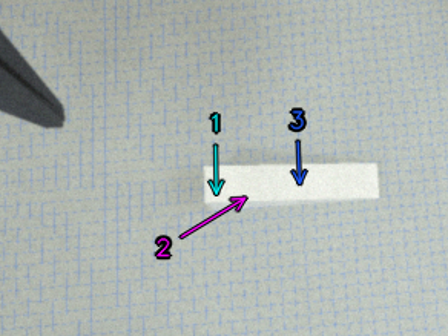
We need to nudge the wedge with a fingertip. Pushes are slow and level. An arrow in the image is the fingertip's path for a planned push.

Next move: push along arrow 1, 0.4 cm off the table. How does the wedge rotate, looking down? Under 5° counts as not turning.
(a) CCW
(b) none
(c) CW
a
